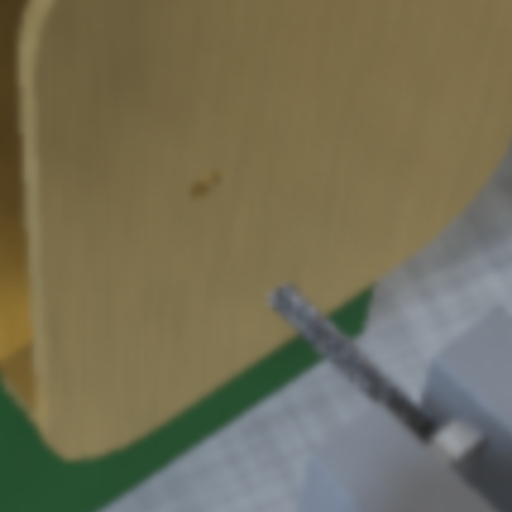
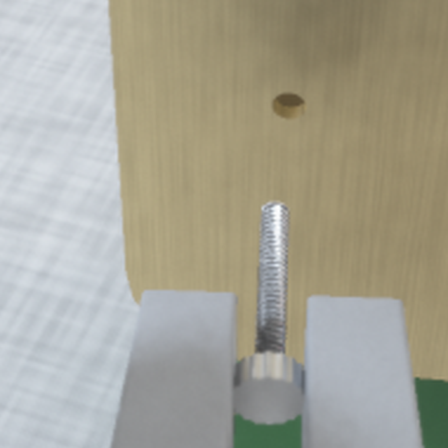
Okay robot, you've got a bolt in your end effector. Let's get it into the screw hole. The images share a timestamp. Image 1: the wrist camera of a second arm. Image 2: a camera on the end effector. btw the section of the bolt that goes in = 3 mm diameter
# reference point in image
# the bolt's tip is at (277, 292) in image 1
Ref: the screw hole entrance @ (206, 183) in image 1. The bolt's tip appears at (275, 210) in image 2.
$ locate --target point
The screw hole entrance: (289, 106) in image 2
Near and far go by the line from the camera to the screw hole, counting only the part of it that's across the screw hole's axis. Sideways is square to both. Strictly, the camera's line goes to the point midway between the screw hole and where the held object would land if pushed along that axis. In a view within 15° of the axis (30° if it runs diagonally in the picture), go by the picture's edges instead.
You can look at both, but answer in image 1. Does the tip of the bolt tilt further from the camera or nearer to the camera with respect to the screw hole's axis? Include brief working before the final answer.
Tip at (277, 292)
20 mm back along its center line: (425, 432)
If it were straight, that would be at (414, 440)
The difference has a component of 1.7 px further from the camera
At about 3.01 px/mm, that's 1.7 / 3.01 = 0.6 mm
Its tail end leans asin(0.6 / 20) = 2° that way, so its tip points nearer to the camera
=> Nearer
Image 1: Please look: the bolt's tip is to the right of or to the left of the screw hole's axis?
Left
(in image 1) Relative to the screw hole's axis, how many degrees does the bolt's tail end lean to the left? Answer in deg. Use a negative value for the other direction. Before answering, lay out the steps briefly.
Tip at (277, 292)
20 mm back along its center line: (425, 432)
If it were straight, that would be at (414, 440)
The difference has a component of 13.7 px to the right
At about 10.82 px/mm, that's 13.7 / 10.82 = 1.3 mm
Its tail end leans asin(1.3 / 20) = 4° that way, so its tip points to the left
=> -4
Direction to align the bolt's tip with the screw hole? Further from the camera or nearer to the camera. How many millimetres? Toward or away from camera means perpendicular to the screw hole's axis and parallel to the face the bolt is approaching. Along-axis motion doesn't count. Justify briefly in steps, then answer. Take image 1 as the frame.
Image 1: tip at (277, 292), screw hole at (206, 183)
Image 2: tip at (275, 210), screw hole at (289, 106)
Let g be the gap along the axis, d the offset away from image 1's camera, and s the offset to the right in image 1
s ≈ -2.1 mm
In image 1 it looks 12.3 mm out along the axis: 0.91 g + 0.42 d = 12.3
In image 2 it looks 0.0 mm across the axis (right is positive): 0.48 d + 0.88 s = 0.0
Solving: g = 11.7 mm, d = 3.9 mm
=> 3.9 mm nearer
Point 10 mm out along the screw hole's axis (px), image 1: (271, 253)
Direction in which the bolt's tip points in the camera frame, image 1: [-0.67, -0.65, 0.35]
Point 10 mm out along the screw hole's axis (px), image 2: (280, 168)
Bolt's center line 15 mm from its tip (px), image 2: (271, 320)
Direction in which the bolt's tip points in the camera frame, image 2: [0.03, -0.65, 0.76]
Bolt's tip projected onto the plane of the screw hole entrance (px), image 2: (285, 135)
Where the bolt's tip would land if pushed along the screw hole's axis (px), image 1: (202, 210)
